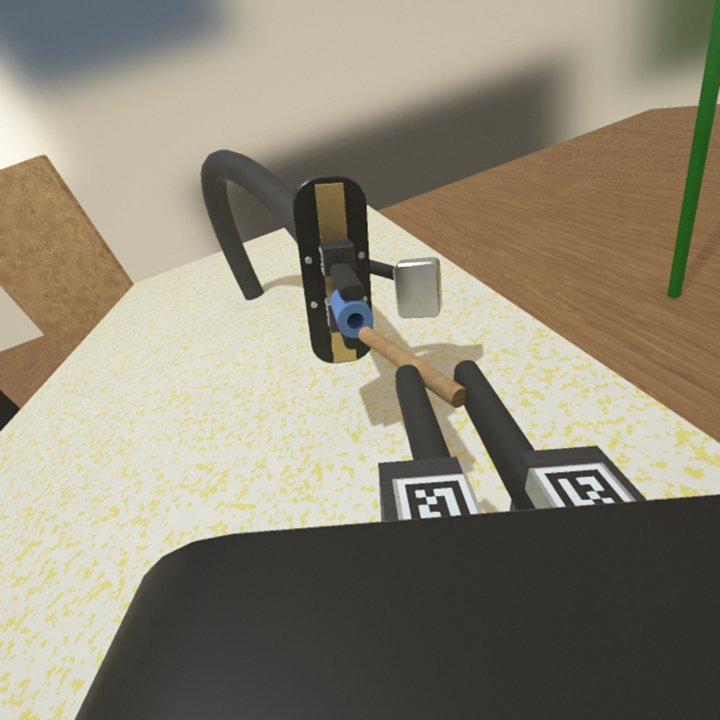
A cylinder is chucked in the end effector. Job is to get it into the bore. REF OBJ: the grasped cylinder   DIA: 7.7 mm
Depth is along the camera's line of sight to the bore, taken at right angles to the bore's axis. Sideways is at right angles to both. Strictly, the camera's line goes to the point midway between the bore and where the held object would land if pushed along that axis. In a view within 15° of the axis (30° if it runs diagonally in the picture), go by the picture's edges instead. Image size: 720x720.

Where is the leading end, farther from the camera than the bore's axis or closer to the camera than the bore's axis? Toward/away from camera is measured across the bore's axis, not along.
Closer

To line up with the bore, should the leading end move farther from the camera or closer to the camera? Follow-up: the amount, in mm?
1.8 mm farther

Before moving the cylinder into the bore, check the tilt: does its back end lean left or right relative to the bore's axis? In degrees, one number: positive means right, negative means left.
+17

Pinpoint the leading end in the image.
(365, 334)

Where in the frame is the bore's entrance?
(355, 321)

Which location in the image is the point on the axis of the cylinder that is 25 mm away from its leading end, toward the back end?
(392, 352)

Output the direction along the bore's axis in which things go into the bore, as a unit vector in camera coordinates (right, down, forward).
[-0.17, -0.44, 0.88]

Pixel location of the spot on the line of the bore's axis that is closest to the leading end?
(363, 338)

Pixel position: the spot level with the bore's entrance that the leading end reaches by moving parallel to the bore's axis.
(357, 316)

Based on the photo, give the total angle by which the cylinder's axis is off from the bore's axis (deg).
17
